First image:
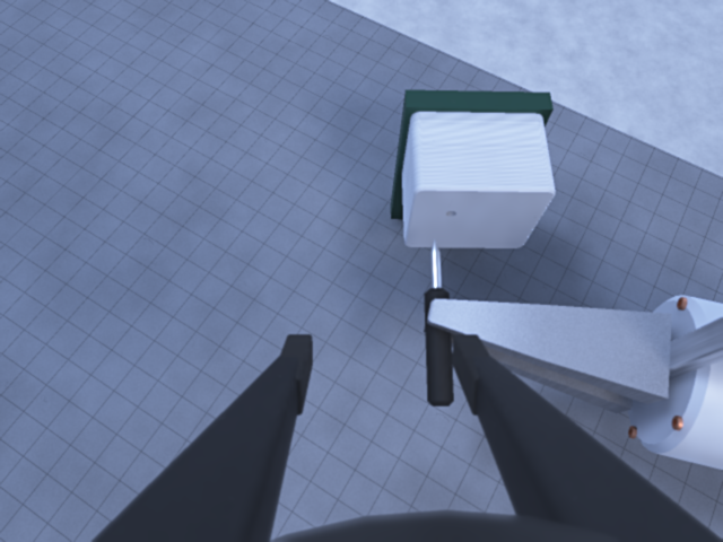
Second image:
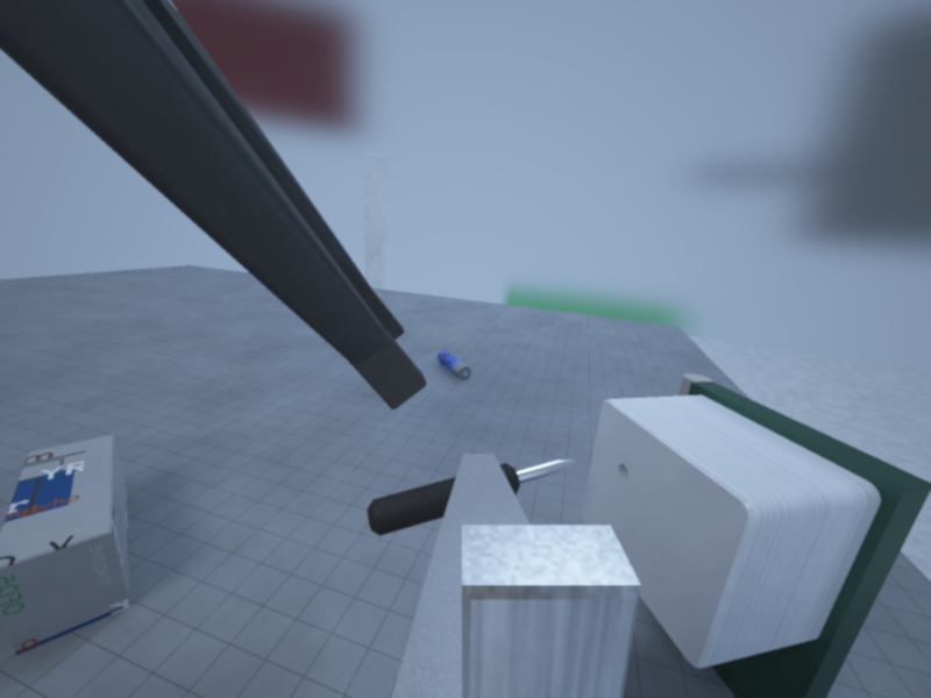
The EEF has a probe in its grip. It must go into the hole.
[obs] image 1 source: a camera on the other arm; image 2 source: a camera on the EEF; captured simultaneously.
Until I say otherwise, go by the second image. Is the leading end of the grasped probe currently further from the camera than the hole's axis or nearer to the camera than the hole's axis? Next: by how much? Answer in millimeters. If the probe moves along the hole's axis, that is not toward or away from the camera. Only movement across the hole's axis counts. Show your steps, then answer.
The second image: tip at [576, 460], hole at [623, 471]
The first image: tip at [434, 239], hole at [451, 213]
Let g be the gap along the axis, d the offset away from the second image's camera, and s the offset downward in the second image
s ≈ -4.5 mm
In the second image it looks 13.5 mm out along the axis: 0.82 g + 0.57 d + 0.01 s = 13.5
In the first image it looks -7.4 mm across the axis (right is positive): -0.9 d + 0.43 s = -7.4
Solving: g = 12.3 mm, d = 6.1 mm
Answer: further, 6.1 mm

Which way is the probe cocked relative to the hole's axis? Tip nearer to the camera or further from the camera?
nearer

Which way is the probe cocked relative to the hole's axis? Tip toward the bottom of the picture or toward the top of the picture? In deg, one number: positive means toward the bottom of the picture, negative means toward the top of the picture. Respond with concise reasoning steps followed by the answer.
Tip at [576, 460]
50 mm back along its center line: [425, 503]
If it were straight, that would be at [423, 474]
The difference has a component of 29.8 px toward the bottom of the picture
At about 3.57 px/mm, that's 29.8 / 3.57 = 8.3 mm
Its rear end leans asin(8.3 / 50) = 10° that way, so its tip points toward the top of the picture
Answer: -10
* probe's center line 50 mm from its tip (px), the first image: [439, 362]
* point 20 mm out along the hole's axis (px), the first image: [454, 256]
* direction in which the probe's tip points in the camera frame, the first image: [0.00, -0.97, 0.23]
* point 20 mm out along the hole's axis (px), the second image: [565, 477]
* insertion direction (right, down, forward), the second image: [0.97, -0.01, 0.25]
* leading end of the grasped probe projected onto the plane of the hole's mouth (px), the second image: [609, 457]
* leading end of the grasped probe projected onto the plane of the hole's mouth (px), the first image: [433, 213]

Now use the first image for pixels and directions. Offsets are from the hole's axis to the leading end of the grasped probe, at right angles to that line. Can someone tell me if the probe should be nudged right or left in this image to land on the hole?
It should be nudged right.

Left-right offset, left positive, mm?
7.4 mm

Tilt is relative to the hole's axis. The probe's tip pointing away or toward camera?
toward

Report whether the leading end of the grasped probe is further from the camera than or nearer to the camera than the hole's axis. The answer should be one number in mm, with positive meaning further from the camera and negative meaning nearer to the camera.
-1.4
